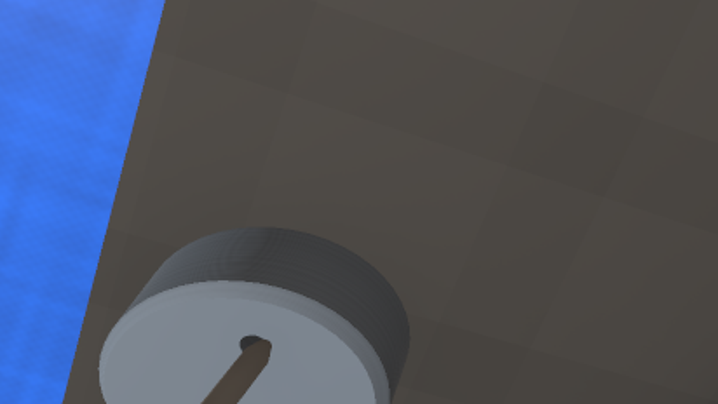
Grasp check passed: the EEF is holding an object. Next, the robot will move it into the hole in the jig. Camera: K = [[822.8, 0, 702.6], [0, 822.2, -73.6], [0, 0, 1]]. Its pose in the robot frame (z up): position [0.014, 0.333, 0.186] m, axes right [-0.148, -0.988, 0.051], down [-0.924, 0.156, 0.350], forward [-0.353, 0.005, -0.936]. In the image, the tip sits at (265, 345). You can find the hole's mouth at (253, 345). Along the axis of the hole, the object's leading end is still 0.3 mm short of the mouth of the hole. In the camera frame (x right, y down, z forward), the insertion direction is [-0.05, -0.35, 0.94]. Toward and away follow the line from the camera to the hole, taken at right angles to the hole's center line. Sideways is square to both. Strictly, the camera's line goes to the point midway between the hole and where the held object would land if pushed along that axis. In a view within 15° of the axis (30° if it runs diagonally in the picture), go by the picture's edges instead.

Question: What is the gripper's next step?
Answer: Swing the object's back end 9° to the right, pivoting on its tip. Move the object 1.6 mm to the left and 1.4 mm away from the viewer. Then guide it straight in.
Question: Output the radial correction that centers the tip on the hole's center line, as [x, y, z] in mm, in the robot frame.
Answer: [-0.1, 2.1, 0.0]
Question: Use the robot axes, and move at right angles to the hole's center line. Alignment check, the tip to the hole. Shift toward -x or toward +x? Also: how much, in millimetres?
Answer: -x, 0.1 mm
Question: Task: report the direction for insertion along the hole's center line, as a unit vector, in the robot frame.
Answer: [0.00, 0.00, -1.00]
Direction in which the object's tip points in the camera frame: [0.06, -0.25, 0.97]
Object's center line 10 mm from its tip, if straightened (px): (236, 398)
